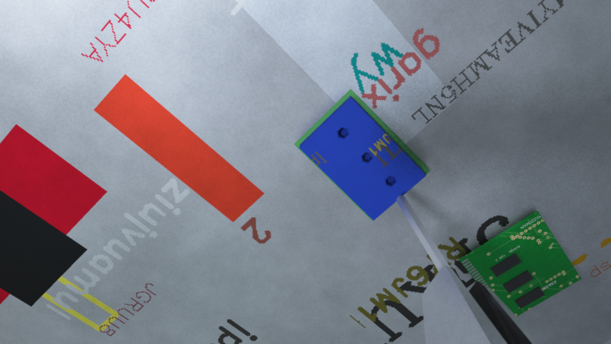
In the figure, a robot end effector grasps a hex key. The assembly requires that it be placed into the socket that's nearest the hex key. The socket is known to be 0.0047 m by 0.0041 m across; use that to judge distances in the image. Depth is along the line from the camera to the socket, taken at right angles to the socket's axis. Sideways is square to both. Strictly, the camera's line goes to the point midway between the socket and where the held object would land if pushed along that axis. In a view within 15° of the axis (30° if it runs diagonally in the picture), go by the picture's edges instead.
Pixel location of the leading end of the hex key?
(400, 199)

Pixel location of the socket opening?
(391, 181)

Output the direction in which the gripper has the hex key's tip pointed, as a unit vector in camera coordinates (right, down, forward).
[-0.08, -0.38, 0.92]

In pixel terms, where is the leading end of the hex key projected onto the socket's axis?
(395, 192)

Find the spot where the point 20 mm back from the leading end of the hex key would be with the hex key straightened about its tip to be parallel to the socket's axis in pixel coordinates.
(408, 218)

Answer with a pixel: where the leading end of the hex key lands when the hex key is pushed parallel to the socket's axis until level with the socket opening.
(396, 188)

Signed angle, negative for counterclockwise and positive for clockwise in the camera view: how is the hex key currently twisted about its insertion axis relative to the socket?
-17°

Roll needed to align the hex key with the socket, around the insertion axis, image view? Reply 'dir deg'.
cw 17

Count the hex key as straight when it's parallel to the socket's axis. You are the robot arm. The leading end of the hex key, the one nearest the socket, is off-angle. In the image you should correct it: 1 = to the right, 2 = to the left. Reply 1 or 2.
1

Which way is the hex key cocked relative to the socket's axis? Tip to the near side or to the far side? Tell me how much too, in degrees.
8 deg to the near side

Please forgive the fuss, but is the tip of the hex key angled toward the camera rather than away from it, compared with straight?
Yes

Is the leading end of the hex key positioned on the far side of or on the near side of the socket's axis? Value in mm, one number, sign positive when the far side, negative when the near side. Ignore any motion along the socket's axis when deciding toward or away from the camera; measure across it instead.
3.7

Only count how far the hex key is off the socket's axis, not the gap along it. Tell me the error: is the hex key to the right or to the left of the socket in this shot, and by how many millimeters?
To the right, 1.2 millimeters

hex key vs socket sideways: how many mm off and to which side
1.2 mm, right
